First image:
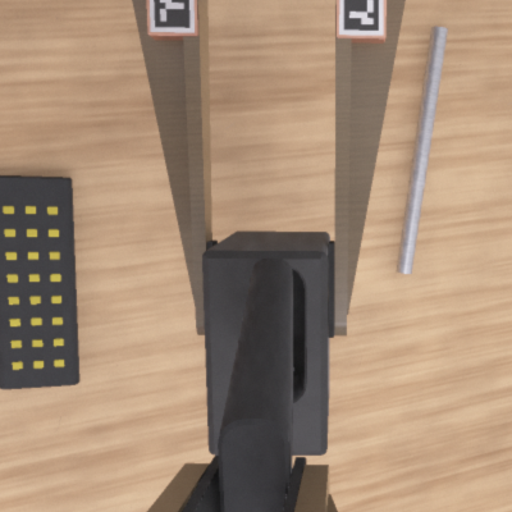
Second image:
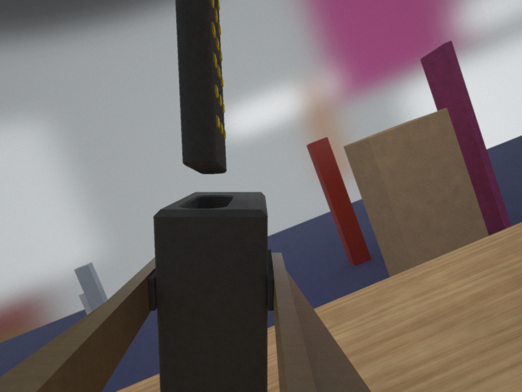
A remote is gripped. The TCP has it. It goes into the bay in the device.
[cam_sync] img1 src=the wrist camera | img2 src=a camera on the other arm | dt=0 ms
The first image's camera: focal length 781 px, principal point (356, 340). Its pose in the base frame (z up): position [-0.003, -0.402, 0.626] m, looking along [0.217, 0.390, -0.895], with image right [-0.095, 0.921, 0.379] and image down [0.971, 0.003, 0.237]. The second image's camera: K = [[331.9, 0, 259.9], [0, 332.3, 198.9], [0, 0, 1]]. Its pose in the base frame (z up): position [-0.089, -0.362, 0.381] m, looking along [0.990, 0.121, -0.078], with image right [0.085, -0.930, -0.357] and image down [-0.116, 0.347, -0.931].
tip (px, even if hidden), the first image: (273, 321)
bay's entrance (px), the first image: (277, 336)
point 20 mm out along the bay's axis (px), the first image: (273, 349)
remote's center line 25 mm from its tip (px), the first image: (270, 349)
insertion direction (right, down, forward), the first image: [-0.02, -0.22, 0.98]
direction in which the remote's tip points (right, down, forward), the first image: [-0.07, -0.35, 0.93]
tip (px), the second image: (207, 169)
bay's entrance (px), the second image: (210, 200)
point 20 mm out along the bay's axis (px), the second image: (209, 155)
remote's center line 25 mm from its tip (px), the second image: (204, 110)
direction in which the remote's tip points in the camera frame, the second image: [0.05, 1.00, -0.02]
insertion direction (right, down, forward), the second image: [0.00, 0.99, 0.12]
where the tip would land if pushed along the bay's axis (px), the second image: (208, 202)
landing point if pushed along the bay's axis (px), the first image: (276, 313)

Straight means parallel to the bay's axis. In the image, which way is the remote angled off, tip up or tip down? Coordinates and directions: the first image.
Tip up

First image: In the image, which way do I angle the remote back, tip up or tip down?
Tip down

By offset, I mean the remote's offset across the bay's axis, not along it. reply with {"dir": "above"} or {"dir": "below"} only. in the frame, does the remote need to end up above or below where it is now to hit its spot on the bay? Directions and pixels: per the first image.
{"dir": "below"}

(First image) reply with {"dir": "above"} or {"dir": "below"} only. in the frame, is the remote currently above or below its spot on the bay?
{"dir": "above"}

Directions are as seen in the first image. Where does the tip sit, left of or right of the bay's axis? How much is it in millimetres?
left, 0.2 mm

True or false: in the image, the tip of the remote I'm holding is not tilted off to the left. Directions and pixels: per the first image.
False

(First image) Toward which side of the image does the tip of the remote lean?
Left

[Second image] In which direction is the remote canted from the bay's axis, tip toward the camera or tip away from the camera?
toward

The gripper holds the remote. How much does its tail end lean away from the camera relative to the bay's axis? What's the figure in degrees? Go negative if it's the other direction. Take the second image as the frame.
+8
